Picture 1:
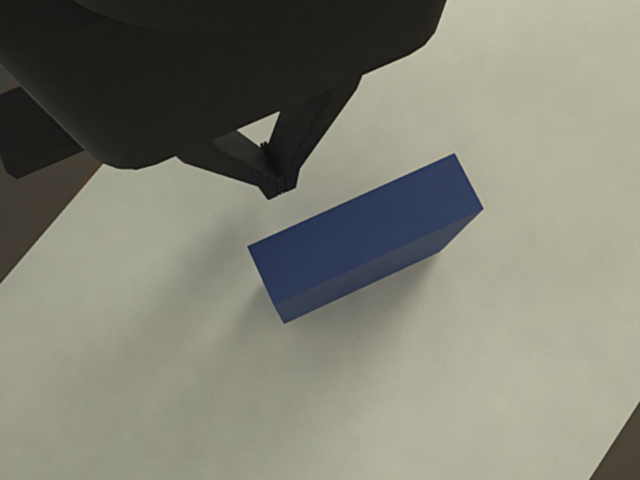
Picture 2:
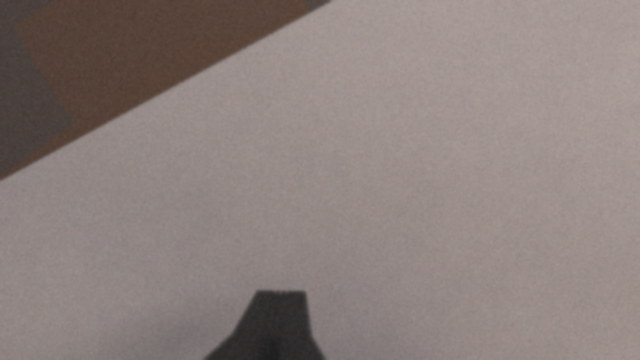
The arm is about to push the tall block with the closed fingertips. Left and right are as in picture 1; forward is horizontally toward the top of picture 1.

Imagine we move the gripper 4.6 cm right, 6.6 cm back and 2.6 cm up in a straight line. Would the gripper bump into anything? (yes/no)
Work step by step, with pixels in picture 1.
Path of the gripper's tip: (274, 177) to (426, 371)
Height above the table: 1.2 cm to 3.8 cm
After 2.4 cm, a finger hits the tall block at (271, 235).
Answer: yes
